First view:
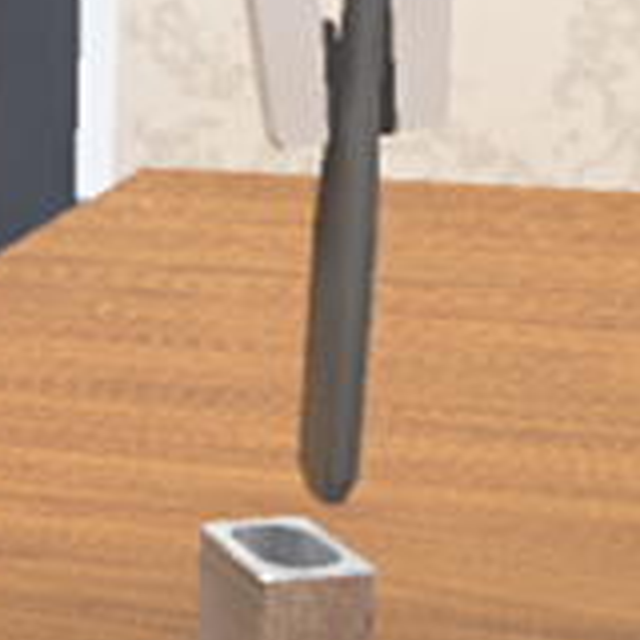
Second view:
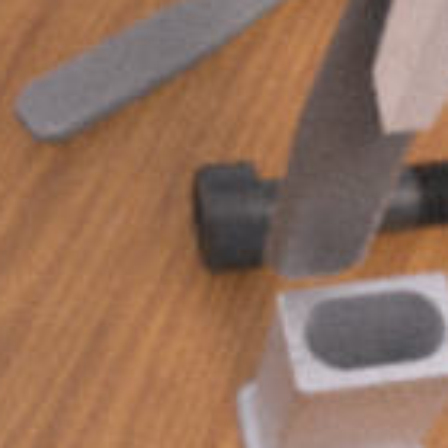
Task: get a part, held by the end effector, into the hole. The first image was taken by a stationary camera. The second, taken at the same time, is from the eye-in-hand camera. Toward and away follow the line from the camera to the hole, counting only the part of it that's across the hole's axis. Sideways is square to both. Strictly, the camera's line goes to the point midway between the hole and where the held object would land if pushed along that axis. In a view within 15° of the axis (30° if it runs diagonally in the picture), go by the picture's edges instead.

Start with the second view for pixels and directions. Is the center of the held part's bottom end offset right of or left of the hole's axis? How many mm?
10.8 mm left
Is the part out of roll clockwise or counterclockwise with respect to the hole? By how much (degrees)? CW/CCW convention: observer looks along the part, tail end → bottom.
2 degrees clockwise
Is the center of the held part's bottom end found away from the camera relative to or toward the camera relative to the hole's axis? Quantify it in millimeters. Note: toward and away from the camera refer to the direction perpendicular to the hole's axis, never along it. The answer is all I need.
3.3 mm away
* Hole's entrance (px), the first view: [285, 545]
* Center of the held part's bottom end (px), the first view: [325, 496]
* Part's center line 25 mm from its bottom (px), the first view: [339, 306]
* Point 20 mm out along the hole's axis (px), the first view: [295, 390]
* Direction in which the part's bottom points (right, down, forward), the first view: [0.00, 0.93, 0.37]
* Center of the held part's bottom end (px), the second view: [309, 268]
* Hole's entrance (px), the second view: [374, 329]
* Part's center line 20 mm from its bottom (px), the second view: [337, 185]
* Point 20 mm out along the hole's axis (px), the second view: [408, 255]
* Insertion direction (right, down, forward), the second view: [-0.04, 0.40, 0.92]
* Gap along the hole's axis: 3.7 mm
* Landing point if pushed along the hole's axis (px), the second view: [305, 281]
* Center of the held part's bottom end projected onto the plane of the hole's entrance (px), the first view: [323, 524]
